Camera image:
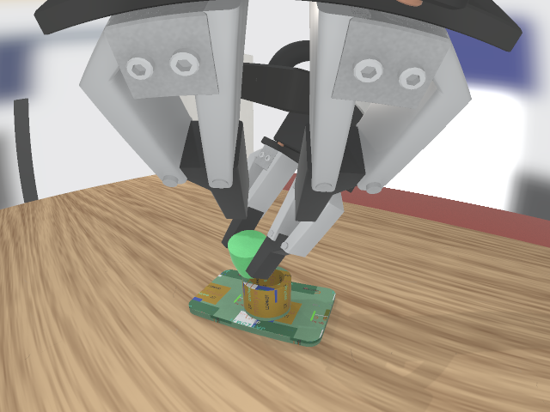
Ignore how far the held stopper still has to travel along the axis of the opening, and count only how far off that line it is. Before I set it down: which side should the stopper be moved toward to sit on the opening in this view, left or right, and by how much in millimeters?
Right, 12.2 millimeters

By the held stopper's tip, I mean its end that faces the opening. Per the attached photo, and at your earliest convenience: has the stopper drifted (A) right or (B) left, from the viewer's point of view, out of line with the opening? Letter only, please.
B

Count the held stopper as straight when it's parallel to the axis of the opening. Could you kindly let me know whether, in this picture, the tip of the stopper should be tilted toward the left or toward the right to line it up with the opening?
The tip should be tilted toward the left.

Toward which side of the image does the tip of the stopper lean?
Right

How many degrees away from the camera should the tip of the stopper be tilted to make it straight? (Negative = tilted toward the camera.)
-19°

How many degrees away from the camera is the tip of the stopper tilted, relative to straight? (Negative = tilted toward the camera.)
19°
